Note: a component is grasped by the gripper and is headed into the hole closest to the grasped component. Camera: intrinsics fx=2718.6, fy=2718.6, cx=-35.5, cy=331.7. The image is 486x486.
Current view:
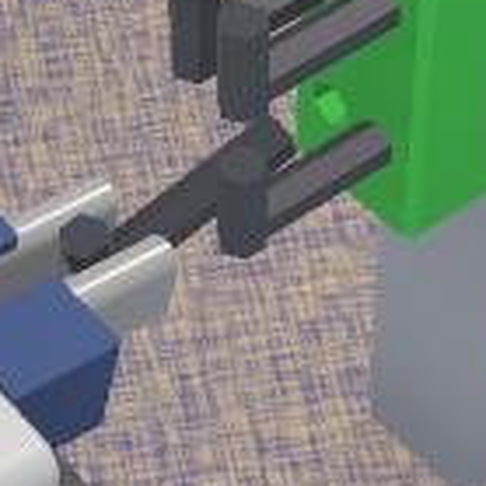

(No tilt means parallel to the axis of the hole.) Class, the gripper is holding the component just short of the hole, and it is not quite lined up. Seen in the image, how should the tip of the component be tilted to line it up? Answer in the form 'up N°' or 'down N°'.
down 7°
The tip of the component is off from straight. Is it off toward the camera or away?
toward
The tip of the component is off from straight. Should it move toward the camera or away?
away
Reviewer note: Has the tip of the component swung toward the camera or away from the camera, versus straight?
The tip has swung 15° toward the camera.
